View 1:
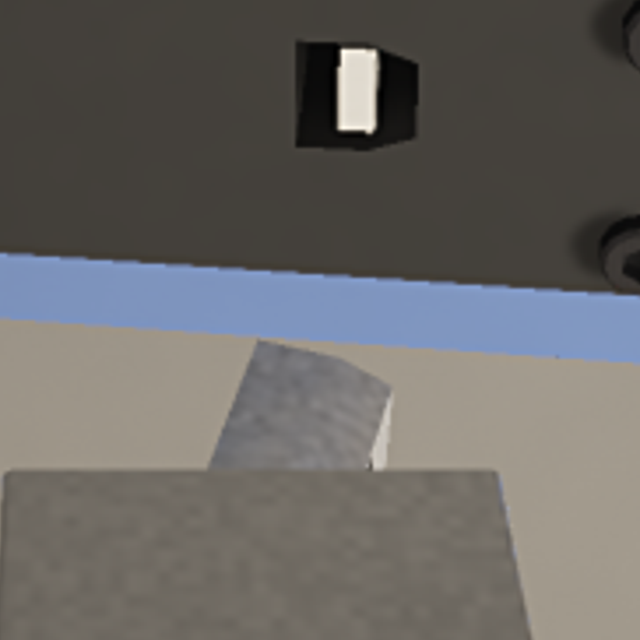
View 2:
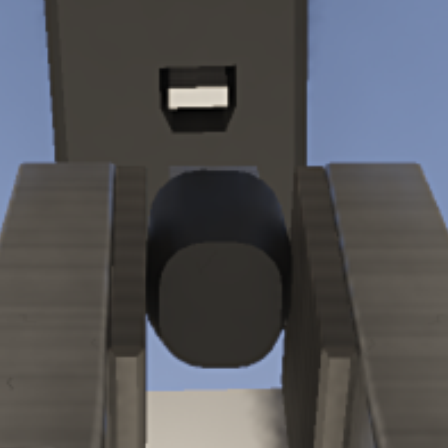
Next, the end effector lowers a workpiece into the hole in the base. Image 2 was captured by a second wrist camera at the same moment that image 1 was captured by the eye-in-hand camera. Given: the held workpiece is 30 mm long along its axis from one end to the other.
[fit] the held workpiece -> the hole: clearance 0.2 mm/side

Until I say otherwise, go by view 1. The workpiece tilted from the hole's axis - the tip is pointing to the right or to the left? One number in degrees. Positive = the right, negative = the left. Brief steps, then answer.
Tip at [323, 405]
10 mm back along its center line: [274, 544]
If it were straight, that would be at [308, 548]
The difference has a component of 33.7 px to the left
At about 20.22 px/mm, that's 33.7 / 20.22 = 1.7 mm
Its rear end leans asin(1.7 / 10) = 10° that way, so its tip points to the right
Final answer: 10
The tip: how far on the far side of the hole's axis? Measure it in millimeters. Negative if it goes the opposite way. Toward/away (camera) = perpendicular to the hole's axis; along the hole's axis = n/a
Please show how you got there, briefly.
View 1: tip at [323, 405], hole at [356, 98]
View 2: tip at [212, 203], hole at [198, 99]
Let g be the gap along the axis, d the offset away from view 1's camera, and s the offset to the right in view 1
s ≈ -0.1 mm
In view 1 it looks 16.4 mm out along the axis: 0.6 g + 0.8 d = 16.4
In view 2 it looks 0.8 mm across the axis (right is positive): -1.0 d - 0.09 s = 0.8
Solving: g = 28.4 mm, d = -0.8 mm
Final answer: -0.8
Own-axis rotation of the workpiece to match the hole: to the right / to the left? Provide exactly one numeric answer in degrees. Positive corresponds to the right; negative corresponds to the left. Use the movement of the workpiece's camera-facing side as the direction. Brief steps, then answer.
Across its tip, its midline runs from [256, 390] to [390, 421]
Matched to the hole, that would run from [256, 392] to [390, 419]
So it's rolled about 2° to the right
Final answer: -2
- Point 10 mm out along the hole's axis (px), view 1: [345, 198]
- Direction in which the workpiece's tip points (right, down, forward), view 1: [0.31, -0.56, 0.77]
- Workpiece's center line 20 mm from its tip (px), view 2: [217, 265]
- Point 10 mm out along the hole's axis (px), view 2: [199, 132]
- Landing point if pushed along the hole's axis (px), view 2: [205, 99]
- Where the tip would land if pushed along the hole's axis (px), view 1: [356, 87]
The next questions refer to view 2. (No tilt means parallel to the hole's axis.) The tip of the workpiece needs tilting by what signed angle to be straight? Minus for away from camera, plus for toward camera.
+10°
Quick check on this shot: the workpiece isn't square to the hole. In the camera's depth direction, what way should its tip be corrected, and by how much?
Toward the camera, 10°
